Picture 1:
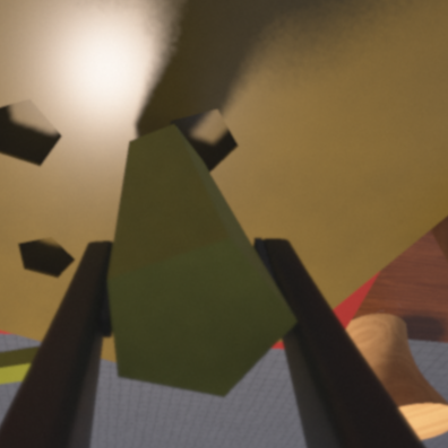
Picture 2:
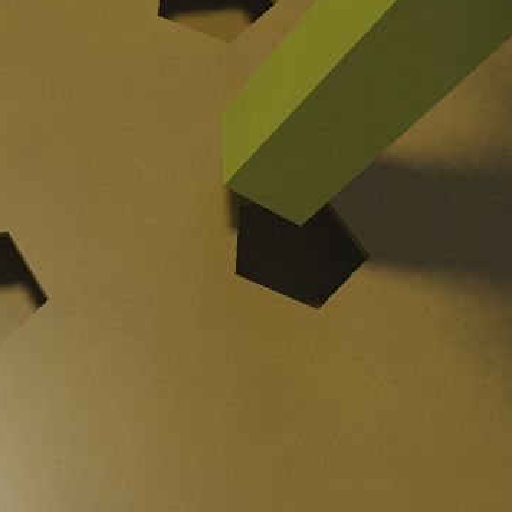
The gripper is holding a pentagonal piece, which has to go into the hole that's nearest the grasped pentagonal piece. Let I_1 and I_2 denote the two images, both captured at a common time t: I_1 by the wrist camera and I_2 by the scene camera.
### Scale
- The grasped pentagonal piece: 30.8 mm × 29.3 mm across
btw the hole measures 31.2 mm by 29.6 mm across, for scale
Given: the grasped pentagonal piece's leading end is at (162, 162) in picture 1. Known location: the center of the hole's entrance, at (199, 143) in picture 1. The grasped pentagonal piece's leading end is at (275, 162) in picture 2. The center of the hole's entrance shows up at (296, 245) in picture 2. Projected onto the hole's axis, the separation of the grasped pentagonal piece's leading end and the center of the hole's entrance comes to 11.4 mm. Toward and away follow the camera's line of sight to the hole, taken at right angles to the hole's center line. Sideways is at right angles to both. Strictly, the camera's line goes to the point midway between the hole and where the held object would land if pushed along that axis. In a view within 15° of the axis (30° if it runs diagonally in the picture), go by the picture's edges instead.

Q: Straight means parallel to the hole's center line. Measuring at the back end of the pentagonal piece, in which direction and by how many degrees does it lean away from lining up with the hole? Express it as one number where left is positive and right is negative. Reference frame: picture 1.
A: -5°
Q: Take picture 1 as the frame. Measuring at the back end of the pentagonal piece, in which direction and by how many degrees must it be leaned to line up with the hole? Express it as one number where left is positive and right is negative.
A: +5°
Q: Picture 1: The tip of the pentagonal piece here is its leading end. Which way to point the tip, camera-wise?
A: Toward the camera.
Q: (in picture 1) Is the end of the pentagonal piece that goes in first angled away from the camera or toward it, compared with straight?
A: away
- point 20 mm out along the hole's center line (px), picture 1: (203, 168)
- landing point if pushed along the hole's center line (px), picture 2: (262, 190)
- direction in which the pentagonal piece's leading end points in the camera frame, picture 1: [-0.02, -0.38, 0.92]
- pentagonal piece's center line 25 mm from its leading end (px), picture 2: (341, 94)
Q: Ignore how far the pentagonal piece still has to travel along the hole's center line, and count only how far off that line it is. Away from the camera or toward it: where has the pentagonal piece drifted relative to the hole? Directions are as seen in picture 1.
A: Away from it
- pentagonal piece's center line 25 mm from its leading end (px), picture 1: (166, 181)
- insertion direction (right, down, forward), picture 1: [0.03, -0.62, 0.78]
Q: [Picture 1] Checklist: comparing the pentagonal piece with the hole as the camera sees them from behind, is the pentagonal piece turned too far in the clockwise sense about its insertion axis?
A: No
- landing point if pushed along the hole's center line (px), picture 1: (163, 149)
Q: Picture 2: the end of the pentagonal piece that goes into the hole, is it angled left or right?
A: left
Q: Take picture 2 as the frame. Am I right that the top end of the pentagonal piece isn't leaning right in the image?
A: No
